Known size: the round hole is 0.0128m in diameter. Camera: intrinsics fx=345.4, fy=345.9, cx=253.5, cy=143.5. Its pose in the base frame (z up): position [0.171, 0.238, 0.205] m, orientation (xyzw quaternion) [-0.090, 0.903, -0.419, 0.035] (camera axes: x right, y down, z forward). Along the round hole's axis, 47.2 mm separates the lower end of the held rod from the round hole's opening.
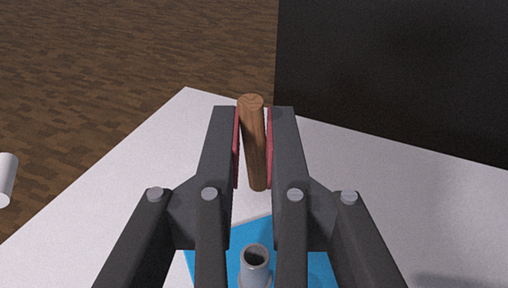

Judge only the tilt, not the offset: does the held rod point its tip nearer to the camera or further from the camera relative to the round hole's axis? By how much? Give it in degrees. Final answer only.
Further, 9°

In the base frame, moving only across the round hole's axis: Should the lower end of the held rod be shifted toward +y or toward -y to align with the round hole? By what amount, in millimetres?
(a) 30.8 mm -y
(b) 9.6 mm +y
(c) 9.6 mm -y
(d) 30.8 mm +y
b

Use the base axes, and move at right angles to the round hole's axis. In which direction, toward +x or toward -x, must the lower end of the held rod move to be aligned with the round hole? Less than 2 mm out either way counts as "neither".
neither

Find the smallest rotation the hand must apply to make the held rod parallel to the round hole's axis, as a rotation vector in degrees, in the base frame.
[9, -3, 0]

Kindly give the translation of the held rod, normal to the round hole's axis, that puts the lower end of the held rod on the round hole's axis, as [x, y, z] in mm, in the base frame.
[-0.6, 9.6, 0.0]

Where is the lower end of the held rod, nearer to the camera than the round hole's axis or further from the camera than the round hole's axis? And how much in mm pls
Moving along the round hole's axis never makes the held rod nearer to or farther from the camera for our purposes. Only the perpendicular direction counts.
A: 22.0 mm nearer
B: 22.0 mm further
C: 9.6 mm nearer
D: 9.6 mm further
D

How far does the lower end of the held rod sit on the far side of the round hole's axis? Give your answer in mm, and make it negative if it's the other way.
9.6

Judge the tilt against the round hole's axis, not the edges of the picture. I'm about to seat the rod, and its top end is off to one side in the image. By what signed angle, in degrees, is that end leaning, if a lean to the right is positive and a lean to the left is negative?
-5°

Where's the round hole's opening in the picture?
[255, 255]

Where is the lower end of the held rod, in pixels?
[259, 183]

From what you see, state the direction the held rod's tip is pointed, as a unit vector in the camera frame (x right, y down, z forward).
[0.08, 0.66, 0.75]

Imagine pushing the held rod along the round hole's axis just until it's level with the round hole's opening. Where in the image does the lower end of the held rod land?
[257, 240]

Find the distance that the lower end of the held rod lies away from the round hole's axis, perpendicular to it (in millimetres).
9.7 mm
